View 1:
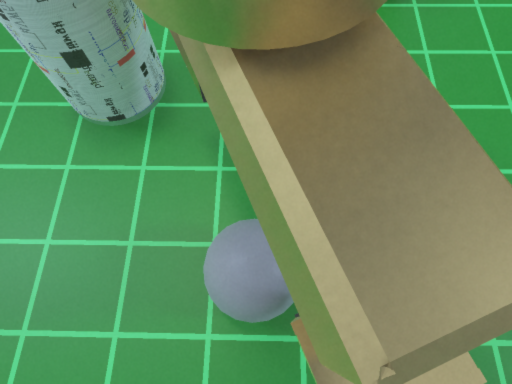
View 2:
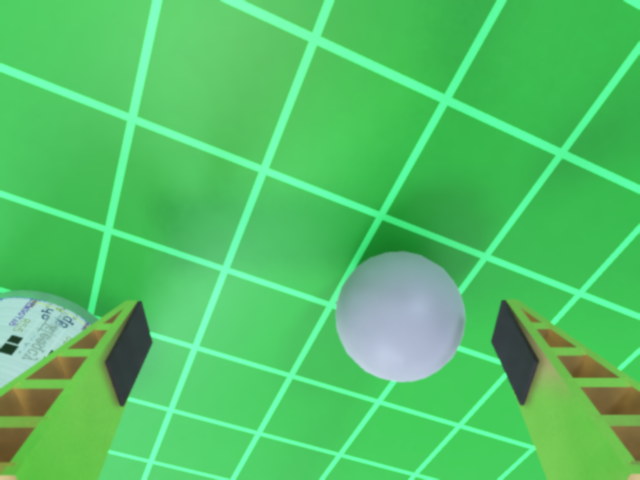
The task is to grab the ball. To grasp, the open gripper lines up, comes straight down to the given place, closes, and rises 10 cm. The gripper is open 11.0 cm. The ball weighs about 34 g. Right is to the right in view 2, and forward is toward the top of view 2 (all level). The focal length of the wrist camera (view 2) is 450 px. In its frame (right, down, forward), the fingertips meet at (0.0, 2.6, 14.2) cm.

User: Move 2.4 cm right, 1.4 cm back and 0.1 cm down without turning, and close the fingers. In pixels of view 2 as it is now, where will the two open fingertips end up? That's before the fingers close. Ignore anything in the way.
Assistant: (229, 351) and (559, 350)

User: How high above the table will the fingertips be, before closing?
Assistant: 4.4 cm

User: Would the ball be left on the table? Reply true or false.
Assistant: true
